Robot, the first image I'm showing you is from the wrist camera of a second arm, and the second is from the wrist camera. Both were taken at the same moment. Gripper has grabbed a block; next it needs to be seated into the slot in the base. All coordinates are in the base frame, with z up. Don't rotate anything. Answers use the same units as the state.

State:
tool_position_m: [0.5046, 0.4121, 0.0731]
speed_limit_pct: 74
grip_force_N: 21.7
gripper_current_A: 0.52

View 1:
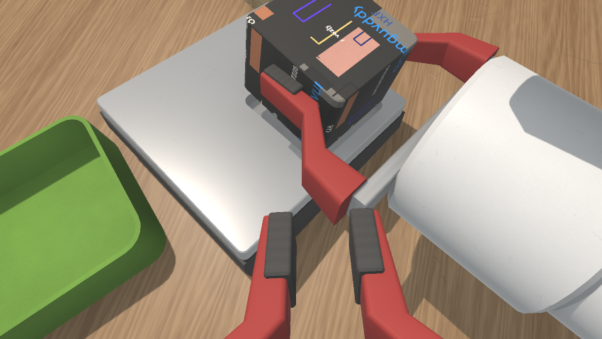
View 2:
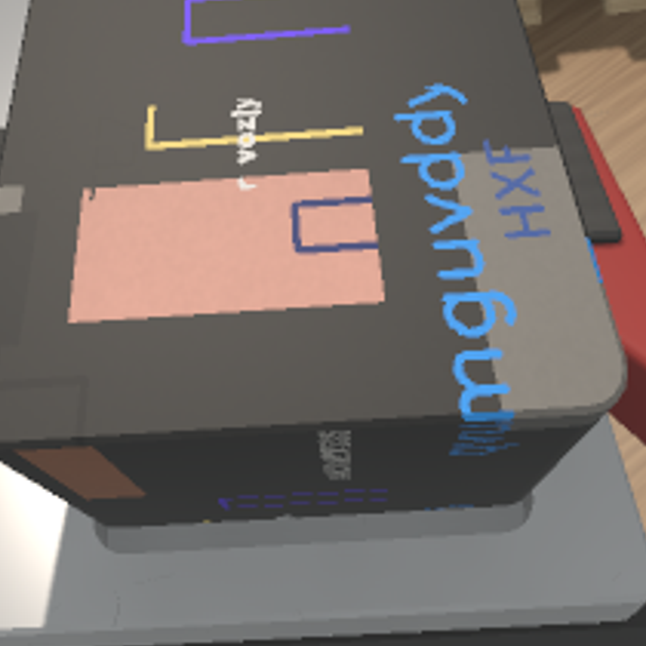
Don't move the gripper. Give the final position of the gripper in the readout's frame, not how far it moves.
[0.5046, 0.4121, 0.0731]
